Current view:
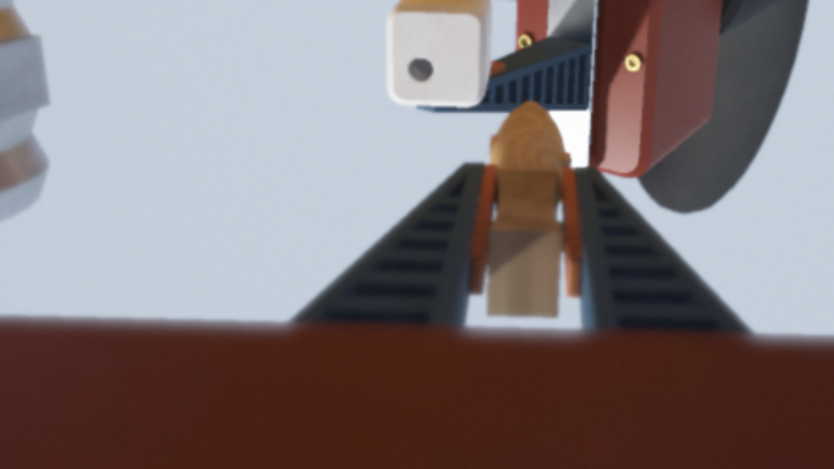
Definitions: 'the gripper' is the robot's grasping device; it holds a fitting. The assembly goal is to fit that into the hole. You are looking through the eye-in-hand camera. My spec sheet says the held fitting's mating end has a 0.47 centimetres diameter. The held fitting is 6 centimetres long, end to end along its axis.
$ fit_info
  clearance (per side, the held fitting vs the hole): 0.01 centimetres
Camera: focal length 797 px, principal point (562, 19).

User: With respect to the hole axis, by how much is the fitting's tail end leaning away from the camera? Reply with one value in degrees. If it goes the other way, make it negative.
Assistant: 0

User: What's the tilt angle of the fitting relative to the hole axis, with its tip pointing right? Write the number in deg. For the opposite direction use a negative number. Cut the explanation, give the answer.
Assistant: 0

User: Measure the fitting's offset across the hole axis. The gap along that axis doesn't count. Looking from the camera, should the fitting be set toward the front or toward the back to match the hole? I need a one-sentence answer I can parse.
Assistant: It should be set toward the front.

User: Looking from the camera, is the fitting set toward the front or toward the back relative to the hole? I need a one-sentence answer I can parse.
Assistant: It is set toward the back.

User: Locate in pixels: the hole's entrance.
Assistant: (421, 69)

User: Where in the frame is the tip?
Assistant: (530, 112)

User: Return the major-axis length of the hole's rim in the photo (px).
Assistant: 25 px

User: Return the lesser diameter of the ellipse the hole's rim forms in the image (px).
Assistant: 24 px

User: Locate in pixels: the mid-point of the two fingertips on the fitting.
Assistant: (529, 180)

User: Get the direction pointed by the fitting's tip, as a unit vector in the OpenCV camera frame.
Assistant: [-0.02, -0.22, 0.97]

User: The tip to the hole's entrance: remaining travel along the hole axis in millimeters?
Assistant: 6 mm

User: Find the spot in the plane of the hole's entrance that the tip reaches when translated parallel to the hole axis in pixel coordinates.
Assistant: (531, 102)

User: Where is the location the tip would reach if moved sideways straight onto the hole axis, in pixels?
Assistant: (416, 78)
